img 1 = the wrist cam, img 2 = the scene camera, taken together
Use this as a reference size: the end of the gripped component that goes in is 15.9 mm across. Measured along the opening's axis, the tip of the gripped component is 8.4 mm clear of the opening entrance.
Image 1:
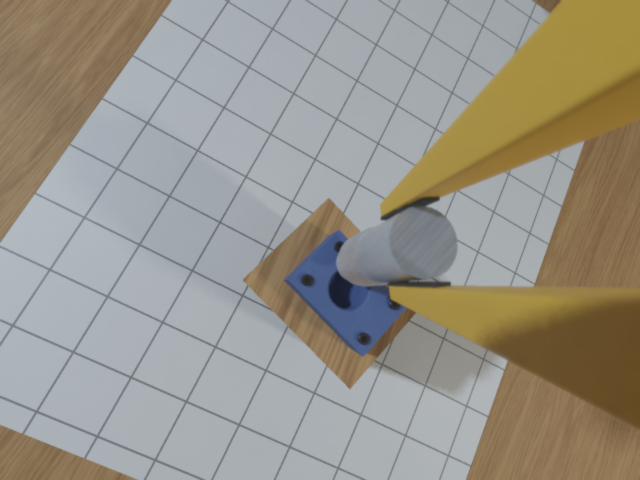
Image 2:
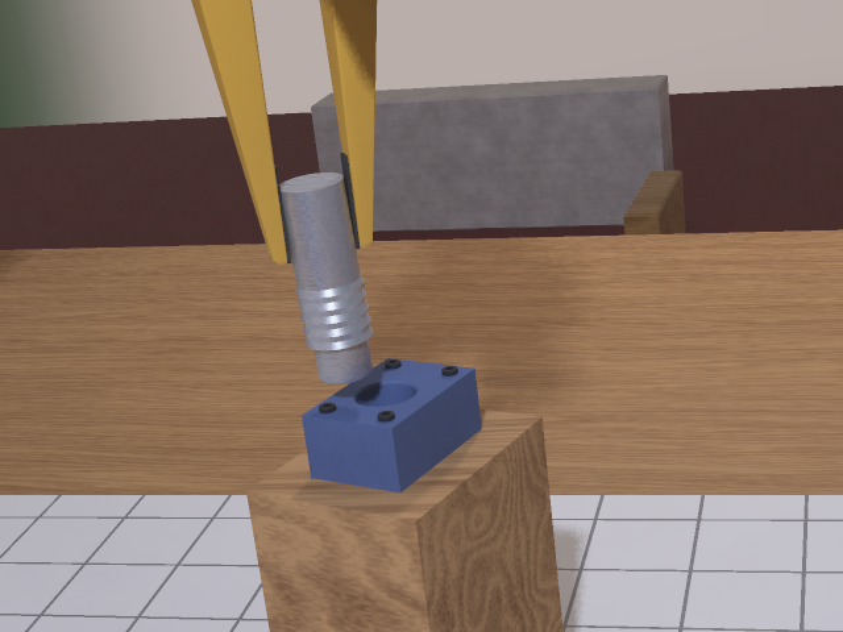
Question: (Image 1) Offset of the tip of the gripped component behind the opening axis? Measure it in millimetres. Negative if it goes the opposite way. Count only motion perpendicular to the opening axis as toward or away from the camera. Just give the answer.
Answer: 0.2
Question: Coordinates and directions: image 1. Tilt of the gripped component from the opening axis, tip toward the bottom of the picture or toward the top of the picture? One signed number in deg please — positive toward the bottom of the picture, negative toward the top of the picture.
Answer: 2
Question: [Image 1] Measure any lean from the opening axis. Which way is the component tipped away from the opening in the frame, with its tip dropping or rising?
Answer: dropping
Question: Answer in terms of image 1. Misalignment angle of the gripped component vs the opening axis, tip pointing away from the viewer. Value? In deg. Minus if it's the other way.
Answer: 0
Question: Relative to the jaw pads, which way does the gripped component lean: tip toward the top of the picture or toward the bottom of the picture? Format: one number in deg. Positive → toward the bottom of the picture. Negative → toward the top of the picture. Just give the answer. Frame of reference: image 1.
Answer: 2
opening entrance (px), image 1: (349, 288)
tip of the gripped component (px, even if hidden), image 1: (354, 263)
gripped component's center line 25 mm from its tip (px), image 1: (376, 256)
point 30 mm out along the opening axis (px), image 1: (374, 290)
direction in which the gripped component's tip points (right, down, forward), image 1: [-0.20, 0.16, 0.97]
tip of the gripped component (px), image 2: (346, 373)
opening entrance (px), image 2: (385, 393)
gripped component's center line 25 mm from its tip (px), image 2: (331, 294)
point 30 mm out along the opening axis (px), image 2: (372, 297)
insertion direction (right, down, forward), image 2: [0.11, 0.94, 0.34]
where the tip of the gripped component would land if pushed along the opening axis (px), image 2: (350, 400)
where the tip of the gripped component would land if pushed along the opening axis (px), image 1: (348, 264)
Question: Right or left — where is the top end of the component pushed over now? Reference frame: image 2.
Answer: It is pushed over to the left.
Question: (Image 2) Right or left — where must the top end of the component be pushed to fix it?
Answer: It must be pushed to the right.
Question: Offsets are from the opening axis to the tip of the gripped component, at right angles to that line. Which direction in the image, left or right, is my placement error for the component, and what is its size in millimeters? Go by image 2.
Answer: Left, 10.6 mm
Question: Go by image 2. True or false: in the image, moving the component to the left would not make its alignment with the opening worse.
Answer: False
